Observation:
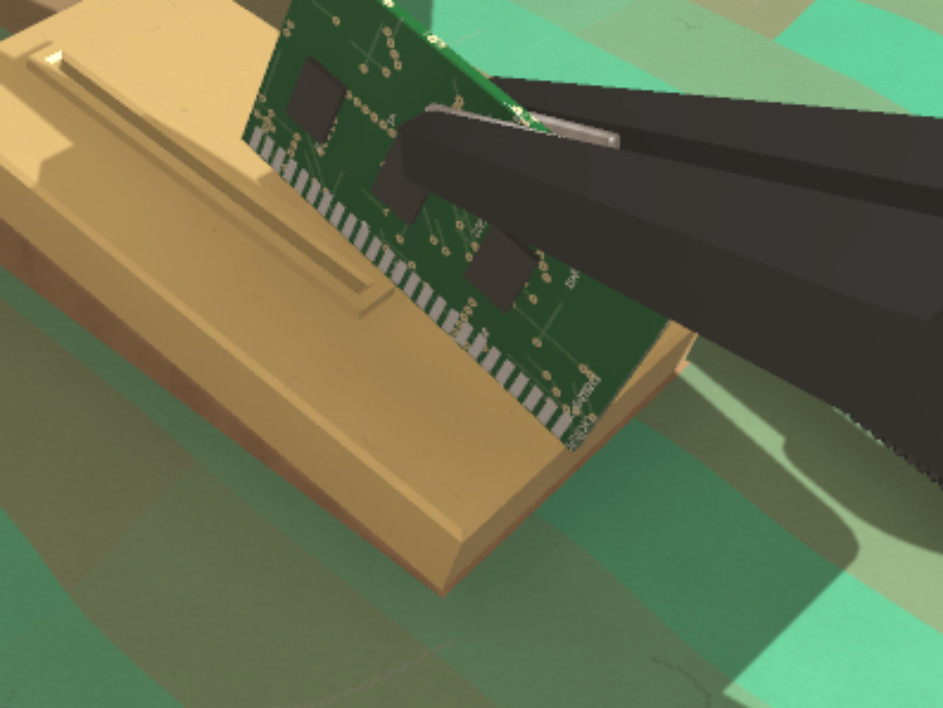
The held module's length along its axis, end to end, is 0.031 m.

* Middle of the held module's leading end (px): [398, 282]
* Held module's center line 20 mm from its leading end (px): [458, 167]
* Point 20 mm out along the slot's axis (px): [224, 39]
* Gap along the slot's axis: 3.0 mm
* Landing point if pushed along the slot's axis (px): [392, 300]
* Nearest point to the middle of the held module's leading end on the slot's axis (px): [202, 145]
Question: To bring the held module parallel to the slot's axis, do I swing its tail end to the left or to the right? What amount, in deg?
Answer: 5 degrees left
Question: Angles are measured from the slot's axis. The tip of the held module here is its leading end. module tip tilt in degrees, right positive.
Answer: -5
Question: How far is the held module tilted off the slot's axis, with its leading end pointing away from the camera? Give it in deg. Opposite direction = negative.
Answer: 3
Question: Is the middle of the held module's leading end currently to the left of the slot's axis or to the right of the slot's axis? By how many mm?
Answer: 26.5 mm right
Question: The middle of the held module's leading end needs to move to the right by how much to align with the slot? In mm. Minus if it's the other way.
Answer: -26.5
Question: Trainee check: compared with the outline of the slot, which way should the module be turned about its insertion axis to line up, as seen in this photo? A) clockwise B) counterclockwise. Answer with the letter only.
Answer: B
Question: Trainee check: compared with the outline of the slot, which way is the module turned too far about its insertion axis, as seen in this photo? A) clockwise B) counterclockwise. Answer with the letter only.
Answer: A
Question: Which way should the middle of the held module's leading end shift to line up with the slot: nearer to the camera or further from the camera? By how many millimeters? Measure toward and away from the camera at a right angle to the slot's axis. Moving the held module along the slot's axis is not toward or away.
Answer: 14.4 mm further
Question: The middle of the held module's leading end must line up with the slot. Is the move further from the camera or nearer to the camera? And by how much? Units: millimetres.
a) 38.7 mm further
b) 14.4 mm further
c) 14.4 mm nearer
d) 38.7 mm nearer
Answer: b
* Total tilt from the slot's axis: 6 degrees
